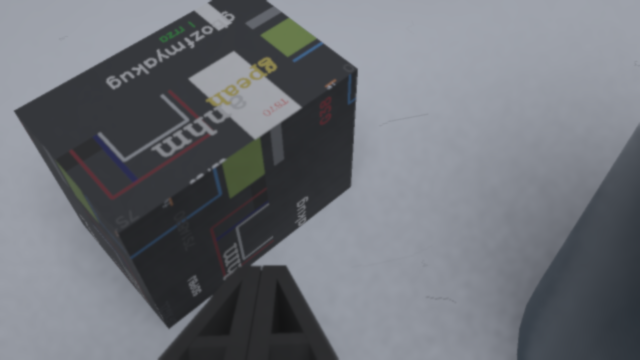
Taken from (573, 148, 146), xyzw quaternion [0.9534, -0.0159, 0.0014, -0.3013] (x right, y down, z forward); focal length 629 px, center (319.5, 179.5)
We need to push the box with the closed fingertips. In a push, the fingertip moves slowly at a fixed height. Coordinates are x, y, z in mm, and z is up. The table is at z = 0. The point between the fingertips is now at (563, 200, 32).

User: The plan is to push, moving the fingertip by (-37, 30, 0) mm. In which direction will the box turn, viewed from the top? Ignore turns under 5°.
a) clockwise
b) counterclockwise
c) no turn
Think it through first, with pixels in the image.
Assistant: The push goes from (264, 300) to (101, 182).
In the image, it goes mostly left.
The center of mass is at (206, 154). Projected to the push's height, it's at (200, 132).
The push's line passes below the center of mass.
Pushing left, below the center of mass, turns it clockwise.
Answer: a
